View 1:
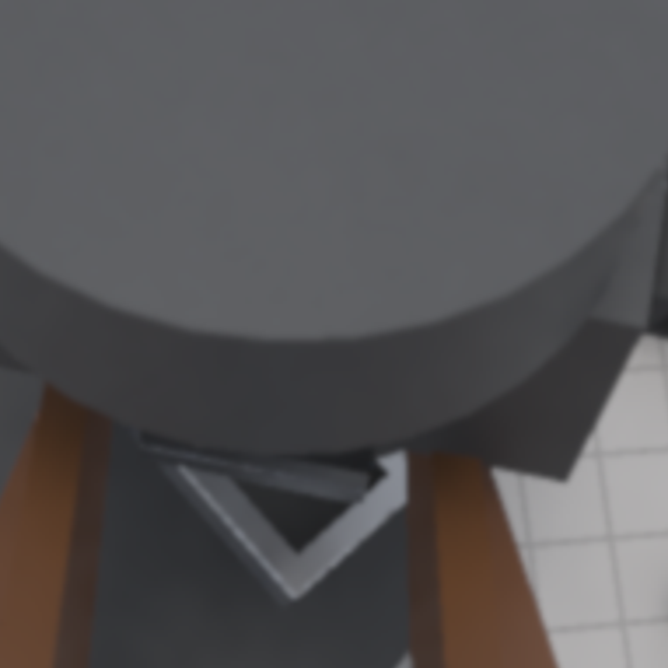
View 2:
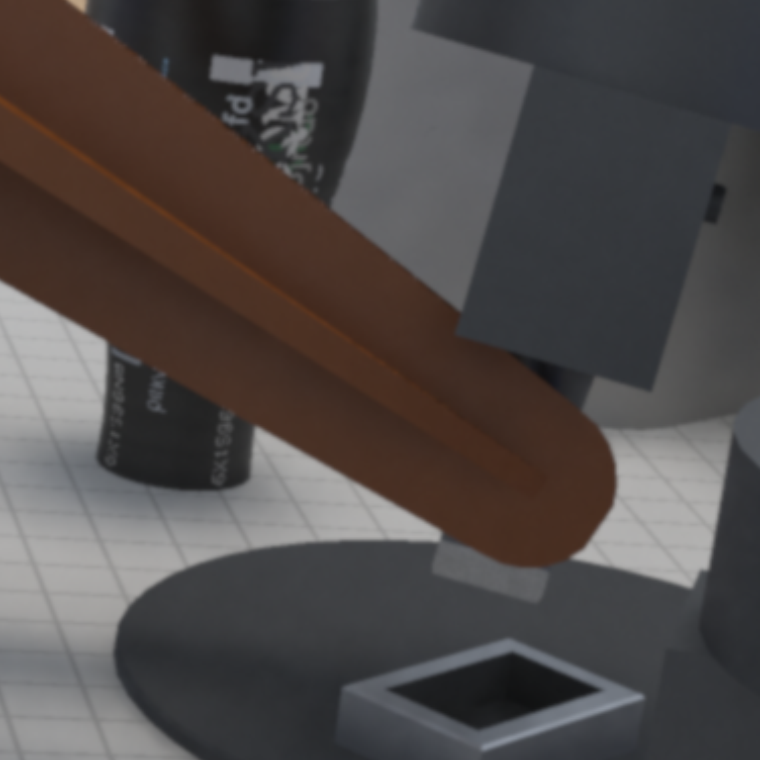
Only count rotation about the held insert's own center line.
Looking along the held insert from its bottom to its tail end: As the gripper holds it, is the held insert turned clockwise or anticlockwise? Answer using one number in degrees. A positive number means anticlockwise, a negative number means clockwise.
10
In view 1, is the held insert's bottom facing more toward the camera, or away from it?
away
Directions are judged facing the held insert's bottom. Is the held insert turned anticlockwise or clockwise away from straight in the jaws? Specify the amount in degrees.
anticlockwise, 10°
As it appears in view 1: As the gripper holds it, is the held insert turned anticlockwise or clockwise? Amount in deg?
clockwise, 10°
